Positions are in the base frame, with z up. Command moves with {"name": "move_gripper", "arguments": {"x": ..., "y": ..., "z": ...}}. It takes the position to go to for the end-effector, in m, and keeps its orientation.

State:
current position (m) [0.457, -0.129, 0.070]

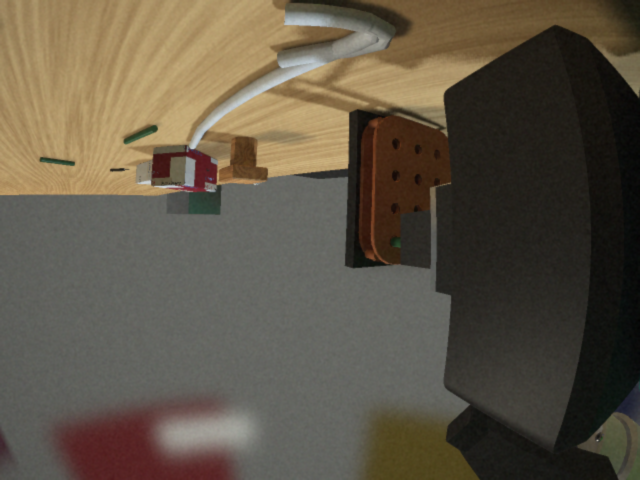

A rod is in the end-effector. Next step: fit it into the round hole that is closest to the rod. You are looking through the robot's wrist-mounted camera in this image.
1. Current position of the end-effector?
[0.457, -0.129, 0.070]
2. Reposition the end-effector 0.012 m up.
{"name": "move_gripper", "arguments": {"x": 0.457, "y": -0.129, "z": 0.082}}
